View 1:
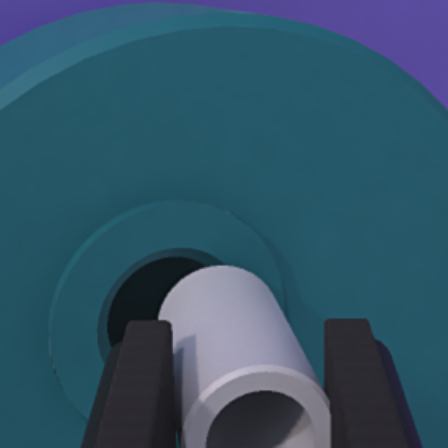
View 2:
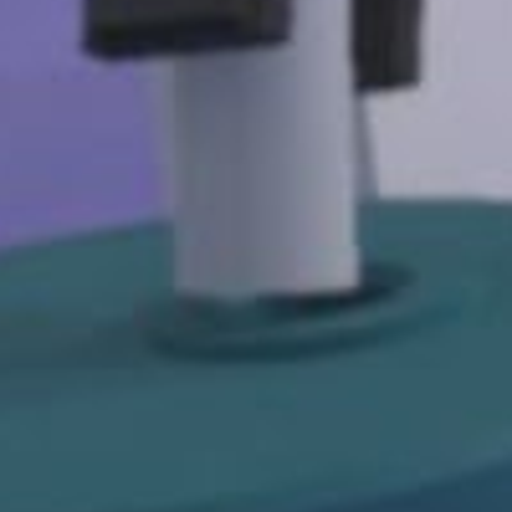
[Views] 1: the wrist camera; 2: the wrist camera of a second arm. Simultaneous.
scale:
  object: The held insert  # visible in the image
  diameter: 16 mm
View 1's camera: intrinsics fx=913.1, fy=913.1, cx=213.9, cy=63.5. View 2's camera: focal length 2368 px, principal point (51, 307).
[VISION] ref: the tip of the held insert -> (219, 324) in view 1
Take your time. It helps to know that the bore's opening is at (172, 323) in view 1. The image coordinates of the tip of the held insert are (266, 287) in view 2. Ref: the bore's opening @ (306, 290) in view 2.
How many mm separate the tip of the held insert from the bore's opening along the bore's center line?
2 mm
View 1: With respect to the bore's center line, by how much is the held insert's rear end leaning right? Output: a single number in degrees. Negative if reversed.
-13
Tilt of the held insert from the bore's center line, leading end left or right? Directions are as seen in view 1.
right
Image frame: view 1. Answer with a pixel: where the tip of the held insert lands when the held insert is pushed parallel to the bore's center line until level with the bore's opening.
(213, 319)
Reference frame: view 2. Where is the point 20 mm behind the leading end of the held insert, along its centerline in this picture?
(259, 65)
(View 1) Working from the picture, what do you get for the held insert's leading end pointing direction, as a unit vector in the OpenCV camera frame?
[-0.14, -0.14, 0.98]
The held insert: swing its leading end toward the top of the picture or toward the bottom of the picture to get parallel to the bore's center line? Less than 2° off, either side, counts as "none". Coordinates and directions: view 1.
none
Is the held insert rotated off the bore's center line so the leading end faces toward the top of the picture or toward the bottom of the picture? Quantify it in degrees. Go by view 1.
up, 1°
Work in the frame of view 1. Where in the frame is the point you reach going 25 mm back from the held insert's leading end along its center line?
(255, 426)
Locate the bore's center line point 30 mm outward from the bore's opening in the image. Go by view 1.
(268, 435)
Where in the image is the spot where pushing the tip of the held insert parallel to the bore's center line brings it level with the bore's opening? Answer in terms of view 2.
(268, 308)
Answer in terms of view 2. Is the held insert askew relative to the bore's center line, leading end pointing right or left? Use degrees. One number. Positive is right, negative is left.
-6
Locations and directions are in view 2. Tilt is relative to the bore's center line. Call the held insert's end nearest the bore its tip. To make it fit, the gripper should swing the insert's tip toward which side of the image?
Right
